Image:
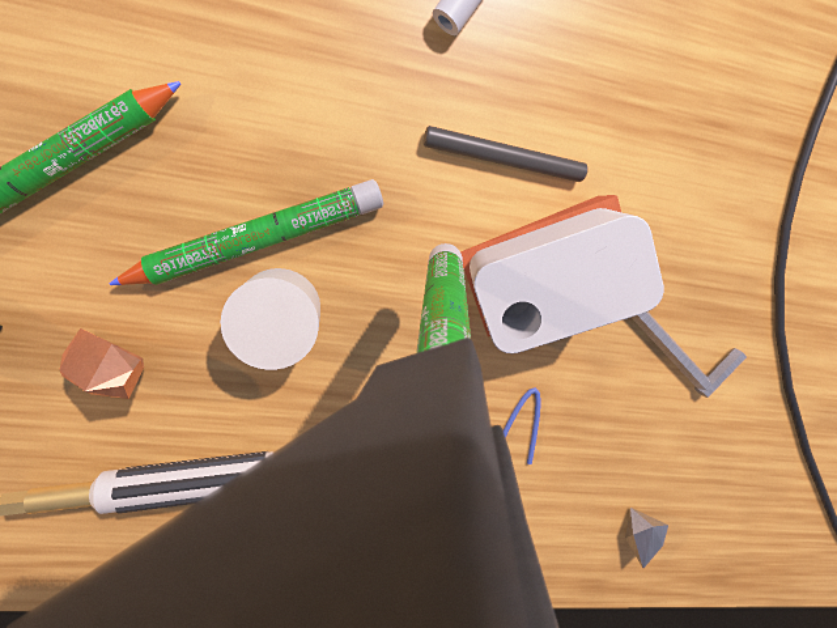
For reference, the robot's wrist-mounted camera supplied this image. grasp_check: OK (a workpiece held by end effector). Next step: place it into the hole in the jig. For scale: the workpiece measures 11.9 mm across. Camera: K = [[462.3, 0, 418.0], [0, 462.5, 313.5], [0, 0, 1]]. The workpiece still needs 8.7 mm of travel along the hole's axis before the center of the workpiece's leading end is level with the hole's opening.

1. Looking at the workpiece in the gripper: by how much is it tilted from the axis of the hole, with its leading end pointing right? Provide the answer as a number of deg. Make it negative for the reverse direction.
0
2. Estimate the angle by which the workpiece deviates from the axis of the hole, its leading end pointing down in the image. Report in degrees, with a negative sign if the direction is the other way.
-6
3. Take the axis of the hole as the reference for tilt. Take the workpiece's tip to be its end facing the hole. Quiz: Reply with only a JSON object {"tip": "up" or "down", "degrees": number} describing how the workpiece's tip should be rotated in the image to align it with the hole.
{"tip": "down", "degrees": 6}
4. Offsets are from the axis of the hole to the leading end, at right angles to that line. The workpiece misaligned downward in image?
No
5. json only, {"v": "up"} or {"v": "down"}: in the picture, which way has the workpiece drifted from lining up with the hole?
{"v": "up"}
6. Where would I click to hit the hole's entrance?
(521, 320)
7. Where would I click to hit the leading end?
(445, 259)
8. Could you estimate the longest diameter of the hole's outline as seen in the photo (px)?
40
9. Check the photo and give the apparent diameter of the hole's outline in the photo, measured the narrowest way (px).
37
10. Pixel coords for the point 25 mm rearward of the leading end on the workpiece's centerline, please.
(445, 282)
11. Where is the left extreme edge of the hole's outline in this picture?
(502, 320)
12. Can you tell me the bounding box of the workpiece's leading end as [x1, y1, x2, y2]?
[431, 245, 459, 272]
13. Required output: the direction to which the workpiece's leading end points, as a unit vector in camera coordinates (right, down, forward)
[0.06, -0.39, 0.92]
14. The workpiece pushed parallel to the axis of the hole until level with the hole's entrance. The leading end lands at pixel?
(445, 254)
